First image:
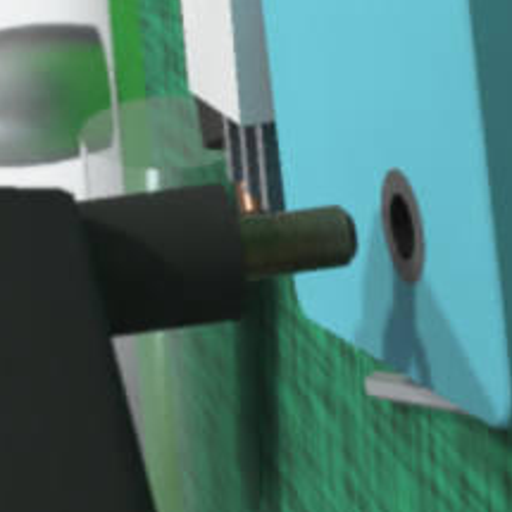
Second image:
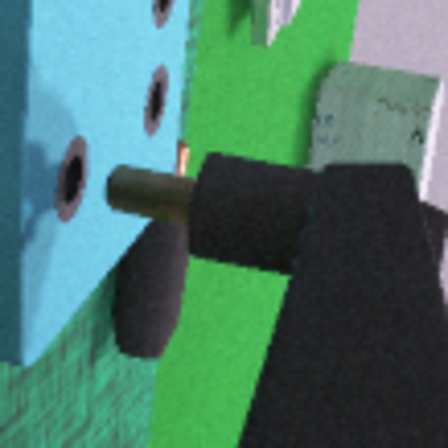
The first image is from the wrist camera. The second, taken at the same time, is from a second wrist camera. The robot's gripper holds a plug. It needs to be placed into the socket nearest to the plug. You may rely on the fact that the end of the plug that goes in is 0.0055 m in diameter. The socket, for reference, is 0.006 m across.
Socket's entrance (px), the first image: [402, 226]
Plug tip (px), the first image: [350, 234]
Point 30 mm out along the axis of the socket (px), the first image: [65, 272]
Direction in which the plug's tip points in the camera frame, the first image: [0.99, -0.12, 0.07]
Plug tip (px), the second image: [110, 186]
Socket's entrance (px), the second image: [72, 179]
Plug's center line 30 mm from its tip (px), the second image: [369, 235]
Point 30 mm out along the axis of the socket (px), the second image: [327, 229]
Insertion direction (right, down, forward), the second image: [-0.98, -0.17, 0.13]
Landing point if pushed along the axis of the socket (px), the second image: [72, 178]
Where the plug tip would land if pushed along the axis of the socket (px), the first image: [401, 227]
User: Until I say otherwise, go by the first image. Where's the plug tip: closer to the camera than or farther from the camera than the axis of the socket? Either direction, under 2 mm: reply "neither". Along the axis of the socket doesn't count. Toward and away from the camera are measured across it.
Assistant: neither
